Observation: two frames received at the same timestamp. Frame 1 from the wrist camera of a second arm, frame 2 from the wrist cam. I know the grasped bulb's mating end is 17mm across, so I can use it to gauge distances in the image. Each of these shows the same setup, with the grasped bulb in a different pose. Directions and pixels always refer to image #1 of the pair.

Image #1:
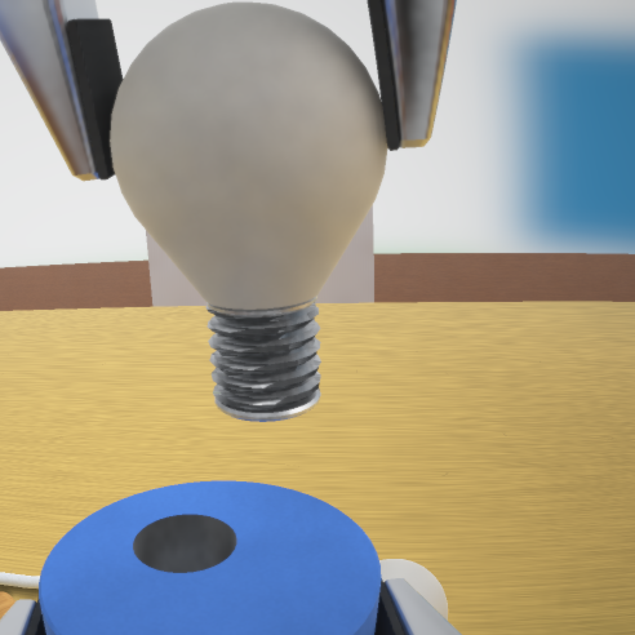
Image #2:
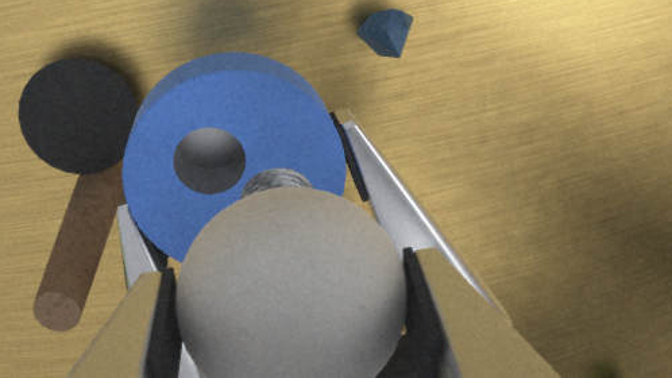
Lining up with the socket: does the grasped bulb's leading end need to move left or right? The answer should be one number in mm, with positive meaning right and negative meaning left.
-15
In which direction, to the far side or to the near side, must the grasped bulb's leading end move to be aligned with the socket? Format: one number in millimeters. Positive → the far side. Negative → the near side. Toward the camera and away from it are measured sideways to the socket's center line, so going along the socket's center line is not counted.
3
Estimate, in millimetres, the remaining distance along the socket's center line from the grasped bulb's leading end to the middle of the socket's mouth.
28 mm

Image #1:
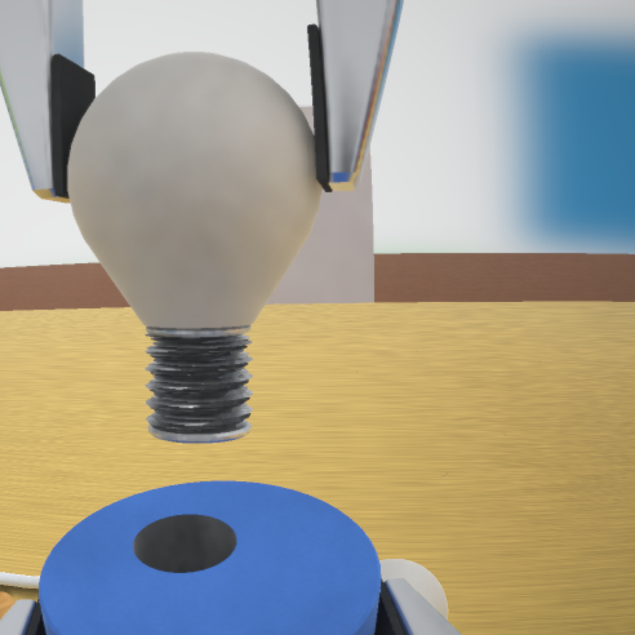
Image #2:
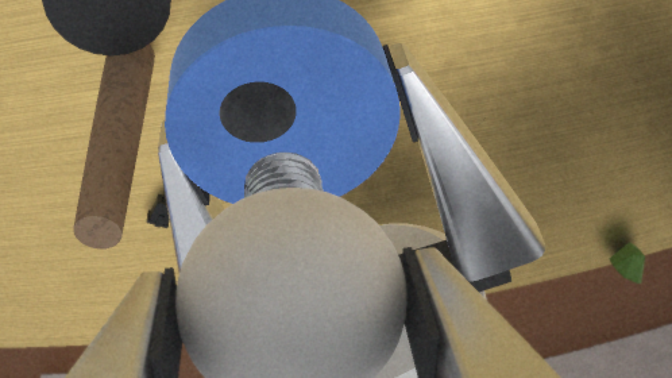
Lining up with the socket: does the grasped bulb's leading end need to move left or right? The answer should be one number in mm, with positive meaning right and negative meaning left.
-4
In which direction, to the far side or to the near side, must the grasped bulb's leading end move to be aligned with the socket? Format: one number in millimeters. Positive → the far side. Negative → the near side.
3
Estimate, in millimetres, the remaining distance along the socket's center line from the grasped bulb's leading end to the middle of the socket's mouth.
23 mm

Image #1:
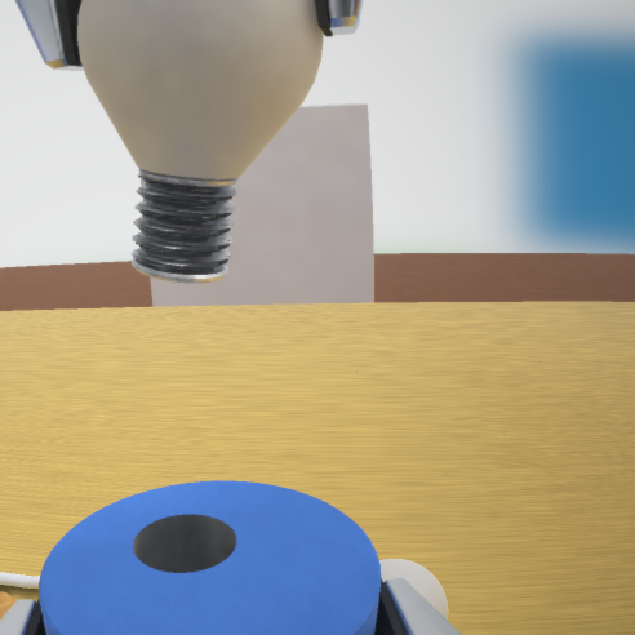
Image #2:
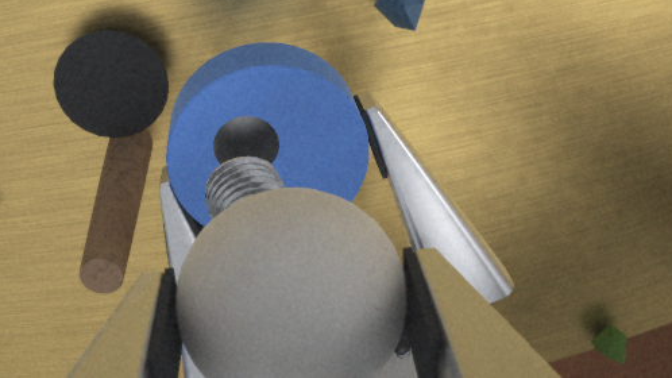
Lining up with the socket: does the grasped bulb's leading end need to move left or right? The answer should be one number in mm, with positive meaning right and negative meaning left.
-3
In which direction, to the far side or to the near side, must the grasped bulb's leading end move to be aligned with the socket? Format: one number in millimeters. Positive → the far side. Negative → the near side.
-13
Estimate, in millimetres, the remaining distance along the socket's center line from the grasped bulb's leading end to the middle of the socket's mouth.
45 mm

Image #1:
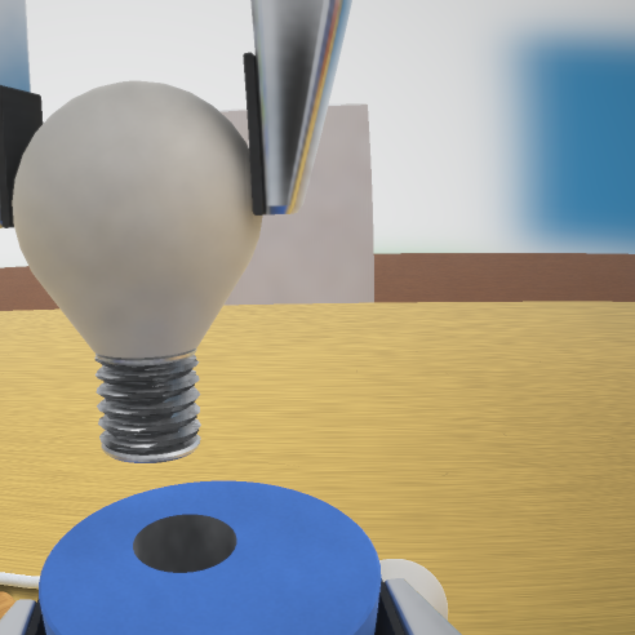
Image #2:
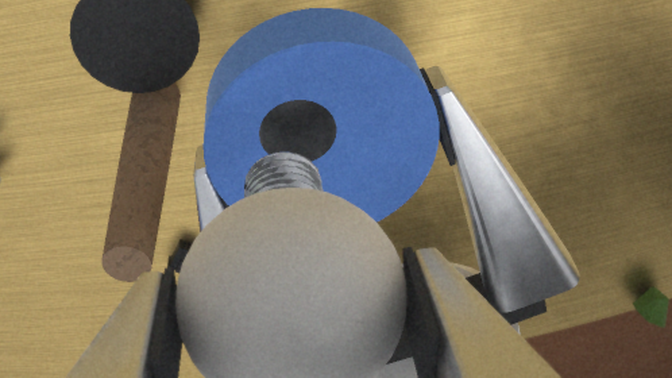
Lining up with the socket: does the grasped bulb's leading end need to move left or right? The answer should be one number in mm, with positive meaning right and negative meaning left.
4
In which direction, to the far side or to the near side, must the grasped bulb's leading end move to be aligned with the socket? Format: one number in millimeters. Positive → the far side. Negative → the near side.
-1
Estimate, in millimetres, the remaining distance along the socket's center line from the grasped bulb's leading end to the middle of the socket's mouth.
19 mm
